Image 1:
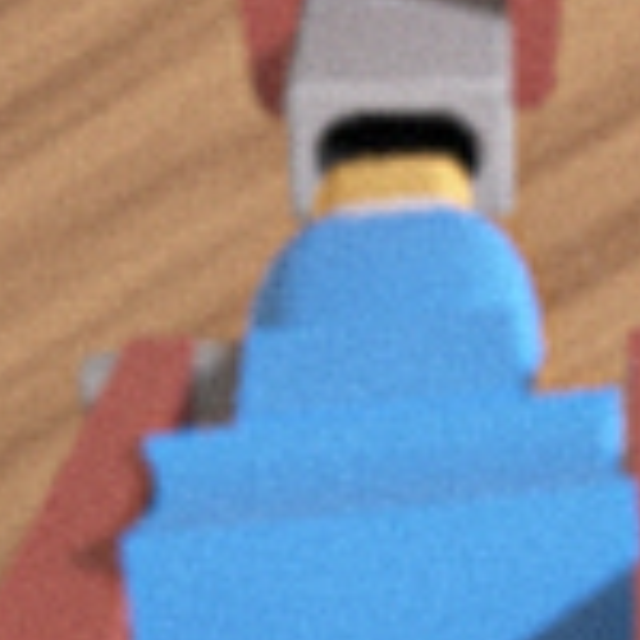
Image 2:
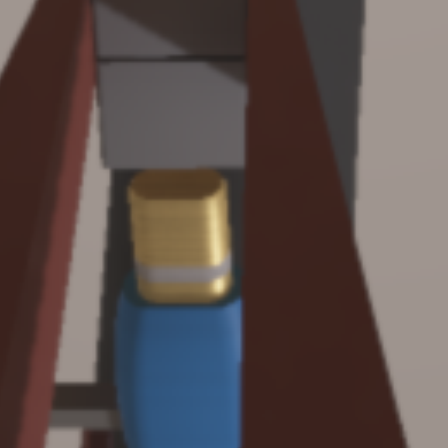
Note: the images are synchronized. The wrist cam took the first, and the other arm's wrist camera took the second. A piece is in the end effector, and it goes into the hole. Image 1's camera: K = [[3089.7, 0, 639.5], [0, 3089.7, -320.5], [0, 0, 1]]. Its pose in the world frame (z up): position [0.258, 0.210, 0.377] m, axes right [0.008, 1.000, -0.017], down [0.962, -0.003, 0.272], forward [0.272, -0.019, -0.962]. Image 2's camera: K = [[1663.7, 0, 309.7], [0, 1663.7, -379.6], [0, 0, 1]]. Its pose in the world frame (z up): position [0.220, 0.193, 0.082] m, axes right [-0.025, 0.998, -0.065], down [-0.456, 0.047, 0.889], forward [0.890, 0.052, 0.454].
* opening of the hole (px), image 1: [398, 154]
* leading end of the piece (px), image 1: [390, 199]
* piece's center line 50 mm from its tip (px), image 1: [392, 547]
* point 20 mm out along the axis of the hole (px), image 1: [386, 303]
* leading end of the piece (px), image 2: [177, 183]
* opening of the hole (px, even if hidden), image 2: [177, 134]
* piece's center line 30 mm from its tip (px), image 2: [195, 422]
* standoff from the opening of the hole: 6 mm
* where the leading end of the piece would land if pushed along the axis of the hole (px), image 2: [175, 134]
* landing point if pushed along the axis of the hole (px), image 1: [394, 154]

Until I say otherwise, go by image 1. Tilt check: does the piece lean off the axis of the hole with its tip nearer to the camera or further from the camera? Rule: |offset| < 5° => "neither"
further

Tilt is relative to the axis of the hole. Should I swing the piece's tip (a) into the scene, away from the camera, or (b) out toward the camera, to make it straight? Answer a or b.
b

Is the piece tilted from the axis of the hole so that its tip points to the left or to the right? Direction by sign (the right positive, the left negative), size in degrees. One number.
-2

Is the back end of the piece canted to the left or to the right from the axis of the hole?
right

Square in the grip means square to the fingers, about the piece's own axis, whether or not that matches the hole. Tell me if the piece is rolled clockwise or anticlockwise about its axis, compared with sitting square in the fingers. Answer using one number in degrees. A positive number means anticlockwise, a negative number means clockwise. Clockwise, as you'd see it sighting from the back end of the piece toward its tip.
4

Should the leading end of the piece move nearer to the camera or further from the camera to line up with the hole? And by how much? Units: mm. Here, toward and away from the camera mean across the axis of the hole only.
0 mm

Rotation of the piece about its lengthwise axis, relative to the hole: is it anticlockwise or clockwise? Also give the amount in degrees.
anticlockwise, 4°
